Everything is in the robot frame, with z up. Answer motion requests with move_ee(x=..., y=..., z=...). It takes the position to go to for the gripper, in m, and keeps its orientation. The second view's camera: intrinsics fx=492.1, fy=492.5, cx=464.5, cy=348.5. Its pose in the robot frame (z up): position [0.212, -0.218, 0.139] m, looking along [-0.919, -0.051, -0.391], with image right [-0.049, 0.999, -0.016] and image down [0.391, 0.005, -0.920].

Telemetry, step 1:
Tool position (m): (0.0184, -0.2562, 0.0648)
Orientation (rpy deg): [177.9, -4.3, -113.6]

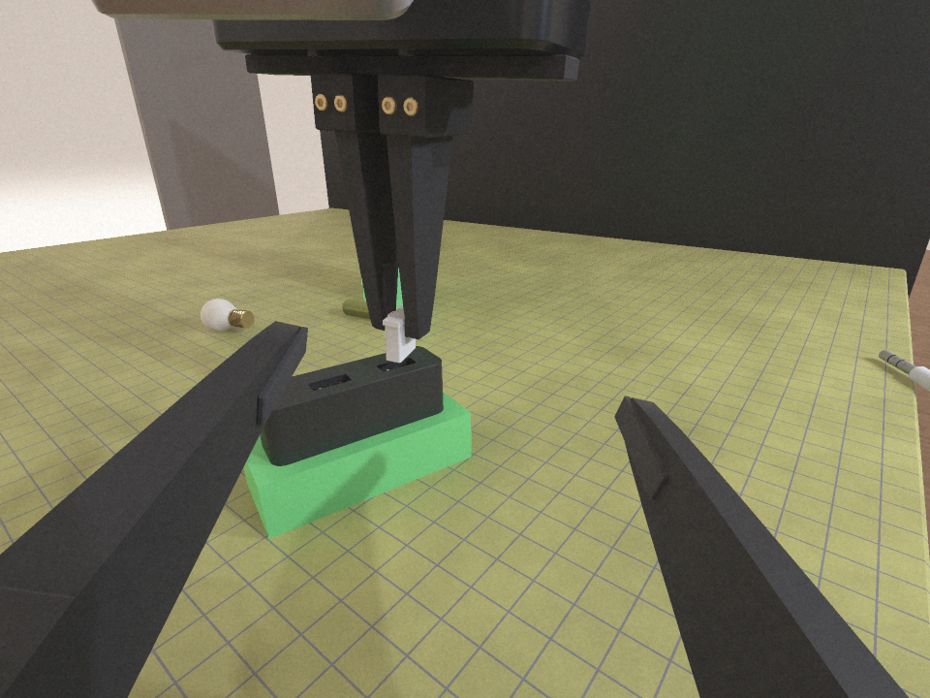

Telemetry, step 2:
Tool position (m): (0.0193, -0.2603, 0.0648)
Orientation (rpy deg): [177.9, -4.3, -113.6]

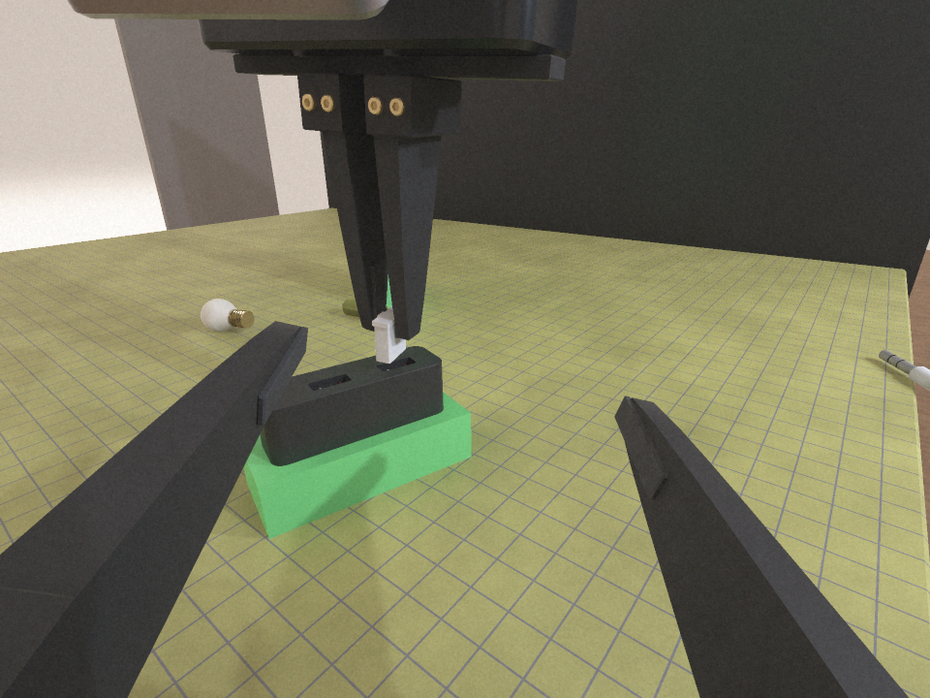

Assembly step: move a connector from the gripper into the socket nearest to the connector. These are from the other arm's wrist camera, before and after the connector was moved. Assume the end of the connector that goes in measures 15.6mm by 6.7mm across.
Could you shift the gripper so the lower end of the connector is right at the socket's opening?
move_ee(x=0.0167, y=-0.2590, z=0.0592)
